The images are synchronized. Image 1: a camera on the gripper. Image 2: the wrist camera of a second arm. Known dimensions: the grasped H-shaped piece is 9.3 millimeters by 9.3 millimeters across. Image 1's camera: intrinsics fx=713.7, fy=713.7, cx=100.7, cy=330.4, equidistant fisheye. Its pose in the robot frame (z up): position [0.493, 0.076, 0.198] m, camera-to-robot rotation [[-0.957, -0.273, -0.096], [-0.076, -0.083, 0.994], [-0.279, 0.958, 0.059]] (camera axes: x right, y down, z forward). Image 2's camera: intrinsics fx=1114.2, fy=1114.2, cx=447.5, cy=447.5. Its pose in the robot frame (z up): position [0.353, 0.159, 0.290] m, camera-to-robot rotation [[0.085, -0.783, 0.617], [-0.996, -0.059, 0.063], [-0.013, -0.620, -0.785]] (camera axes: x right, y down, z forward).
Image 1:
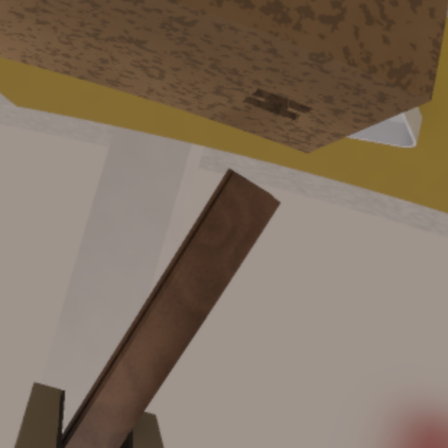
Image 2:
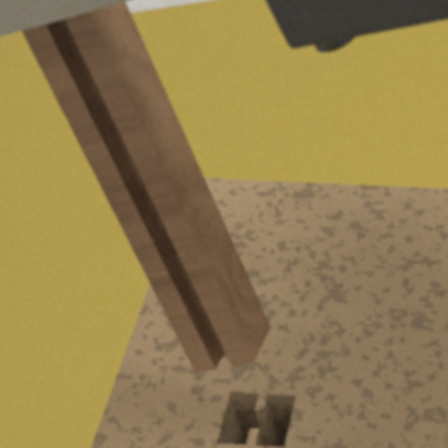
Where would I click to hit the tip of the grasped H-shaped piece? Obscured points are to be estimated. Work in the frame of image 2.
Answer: (233, 349)
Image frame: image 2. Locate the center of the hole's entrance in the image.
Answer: (256, 418)
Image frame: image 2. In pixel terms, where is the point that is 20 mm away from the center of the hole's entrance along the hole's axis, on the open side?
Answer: (236, 328)
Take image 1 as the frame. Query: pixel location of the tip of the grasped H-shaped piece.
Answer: (254, 184)
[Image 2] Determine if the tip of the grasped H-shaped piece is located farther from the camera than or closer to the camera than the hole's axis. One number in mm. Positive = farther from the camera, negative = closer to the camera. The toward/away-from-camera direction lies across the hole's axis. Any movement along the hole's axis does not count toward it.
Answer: 0.4
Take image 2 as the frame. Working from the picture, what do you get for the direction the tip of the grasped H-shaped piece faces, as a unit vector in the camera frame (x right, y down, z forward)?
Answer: [0.28, 0.77, 0.57]
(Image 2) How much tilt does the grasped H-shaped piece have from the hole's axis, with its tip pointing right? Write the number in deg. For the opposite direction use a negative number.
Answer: 11
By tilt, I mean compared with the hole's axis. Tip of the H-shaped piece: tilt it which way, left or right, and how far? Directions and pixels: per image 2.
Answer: 11° to the left
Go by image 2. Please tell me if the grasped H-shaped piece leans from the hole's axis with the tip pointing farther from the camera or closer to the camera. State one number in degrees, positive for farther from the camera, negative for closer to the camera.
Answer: -19
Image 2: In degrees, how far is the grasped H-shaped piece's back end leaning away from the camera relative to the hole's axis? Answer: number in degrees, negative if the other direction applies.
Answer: 19
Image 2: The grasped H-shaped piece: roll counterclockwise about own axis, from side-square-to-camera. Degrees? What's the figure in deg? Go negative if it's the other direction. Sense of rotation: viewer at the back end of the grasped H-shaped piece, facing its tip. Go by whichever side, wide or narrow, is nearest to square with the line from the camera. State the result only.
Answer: -30
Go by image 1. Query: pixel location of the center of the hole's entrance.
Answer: (277, 105)
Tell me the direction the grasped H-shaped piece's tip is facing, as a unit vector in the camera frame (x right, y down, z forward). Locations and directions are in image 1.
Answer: [0.50, -0.81, -0.32]
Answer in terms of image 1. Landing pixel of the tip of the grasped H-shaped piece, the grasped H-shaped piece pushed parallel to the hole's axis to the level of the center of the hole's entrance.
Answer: (275, 106)
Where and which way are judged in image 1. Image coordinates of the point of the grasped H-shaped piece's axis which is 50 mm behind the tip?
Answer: (115, 401)
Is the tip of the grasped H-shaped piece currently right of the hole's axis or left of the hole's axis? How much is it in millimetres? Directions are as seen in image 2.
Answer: Left, 1.0 mm
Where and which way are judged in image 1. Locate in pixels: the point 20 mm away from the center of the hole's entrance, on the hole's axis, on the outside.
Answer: (249, 207)
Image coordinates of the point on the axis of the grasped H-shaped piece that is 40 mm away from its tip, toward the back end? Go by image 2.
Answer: (108, 87)
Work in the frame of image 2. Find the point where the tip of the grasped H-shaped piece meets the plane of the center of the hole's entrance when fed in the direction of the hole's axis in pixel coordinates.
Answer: (249, 417)
